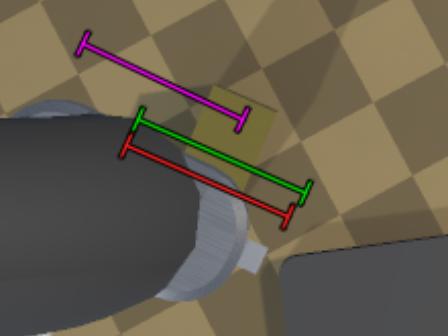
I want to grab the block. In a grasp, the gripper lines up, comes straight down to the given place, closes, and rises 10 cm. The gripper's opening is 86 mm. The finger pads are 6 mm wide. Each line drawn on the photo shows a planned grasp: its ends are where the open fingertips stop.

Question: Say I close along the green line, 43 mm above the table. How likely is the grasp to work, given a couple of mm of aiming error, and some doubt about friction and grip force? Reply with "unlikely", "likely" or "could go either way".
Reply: unlikely
